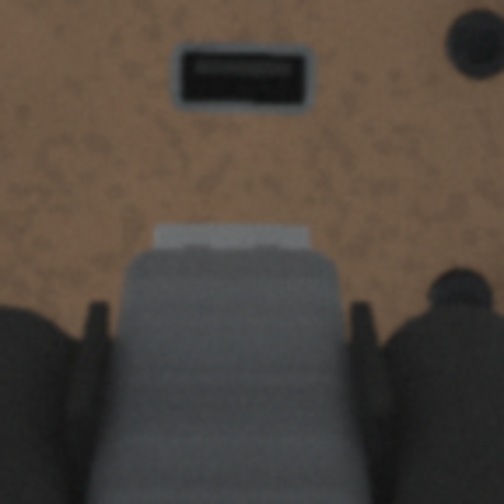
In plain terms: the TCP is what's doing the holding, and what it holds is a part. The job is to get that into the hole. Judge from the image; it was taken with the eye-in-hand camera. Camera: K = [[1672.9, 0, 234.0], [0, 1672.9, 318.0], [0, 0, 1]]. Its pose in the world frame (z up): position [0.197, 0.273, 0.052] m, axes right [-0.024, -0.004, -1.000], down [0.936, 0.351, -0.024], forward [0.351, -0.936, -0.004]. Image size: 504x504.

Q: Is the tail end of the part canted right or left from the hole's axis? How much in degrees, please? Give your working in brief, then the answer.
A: Leading end at (232, 250)
30 mm back along its center line: (230, 428)
If it were straight, that would be at (229, 402)
The difference has a component of 1.1 px right
At about 16.18 px/mm, that's 1.1 / 16.18 = 0.1 mm
Its tail end leans asin(0.1 / 30) = 0° that way
Answer: 0°

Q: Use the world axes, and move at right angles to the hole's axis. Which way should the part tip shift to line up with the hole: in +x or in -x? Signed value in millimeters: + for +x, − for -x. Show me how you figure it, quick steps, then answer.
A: Move right ≈ 0.9 mm, along [-0.02, 0.00, -1.00]
Move down in the image ≈ -4.2 mm, along [1.00, 0.00, -0.02]
x: 0.9 × -0.02 + -4.2 × 1.0 = -4.2 mm
Answer: -4.2

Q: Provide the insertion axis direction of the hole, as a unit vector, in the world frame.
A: [0.00, -1.00, 0.00]

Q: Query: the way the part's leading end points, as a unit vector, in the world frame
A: [-0.06, -1.00, 0.00]

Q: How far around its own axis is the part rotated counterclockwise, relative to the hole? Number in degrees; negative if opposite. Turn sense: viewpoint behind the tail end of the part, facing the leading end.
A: 1

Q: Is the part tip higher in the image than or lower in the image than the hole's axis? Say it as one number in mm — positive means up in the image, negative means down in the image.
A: -4.2

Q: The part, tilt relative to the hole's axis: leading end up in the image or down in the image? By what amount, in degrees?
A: up, 3°

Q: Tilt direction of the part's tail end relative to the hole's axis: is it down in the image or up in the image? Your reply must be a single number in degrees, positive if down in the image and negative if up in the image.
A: 3

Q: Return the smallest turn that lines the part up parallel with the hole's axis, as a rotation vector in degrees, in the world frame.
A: [0, 0, 3]

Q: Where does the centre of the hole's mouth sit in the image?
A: (243, 78)

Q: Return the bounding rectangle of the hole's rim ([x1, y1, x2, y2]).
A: [180, 51, 307, 105]

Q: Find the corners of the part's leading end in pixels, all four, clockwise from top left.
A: (154, 223), (309, 223), (308, 277), (156, 276)

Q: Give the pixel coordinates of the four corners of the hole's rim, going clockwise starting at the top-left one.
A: (180, 51), (307, 54), (305, 105), (180, 102)

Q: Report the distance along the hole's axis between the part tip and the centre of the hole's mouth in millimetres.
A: Hard to tell when looking along the axis: about 32 to 50 mm. A look from the side would settle it.

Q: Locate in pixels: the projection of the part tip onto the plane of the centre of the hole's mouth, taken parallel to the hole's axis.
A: (234, 119)

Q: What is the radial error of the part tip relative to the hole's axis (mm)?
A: 4.3 mm
